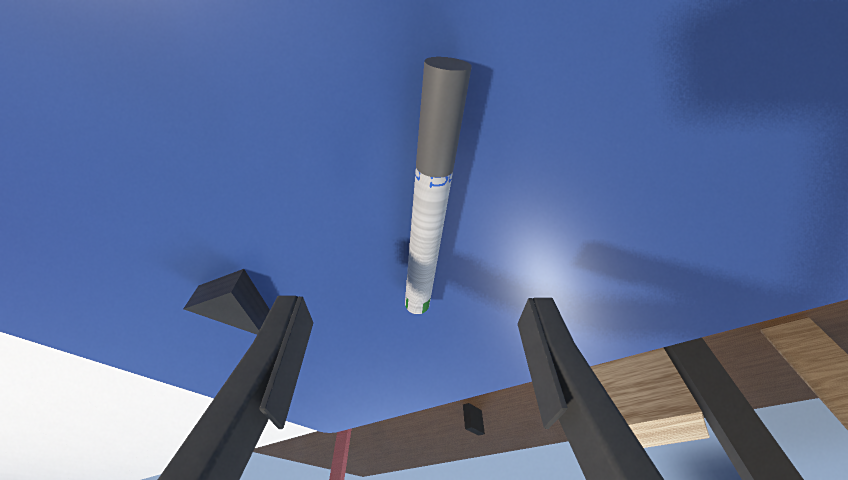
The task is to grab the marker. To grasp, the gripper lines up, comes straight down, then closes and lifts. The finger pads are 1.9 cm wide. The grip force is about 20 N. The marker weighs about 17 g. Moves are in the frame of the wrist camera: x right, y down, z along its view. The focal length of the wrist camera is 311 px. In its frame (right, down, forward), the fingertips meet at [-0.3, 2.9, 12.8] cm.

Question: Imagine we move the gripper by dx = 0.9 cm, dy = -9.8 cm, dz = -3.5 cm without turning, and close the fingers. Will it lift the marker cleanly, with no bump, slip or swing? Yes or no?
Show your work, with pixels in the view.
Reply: Open fingertips: [295, 5] and [588, 13]
Their height above the table: 1.1 cm
Way in: clear.
Between the pads: nothing. They close 0.5 cm to the side of it.
Answer: No
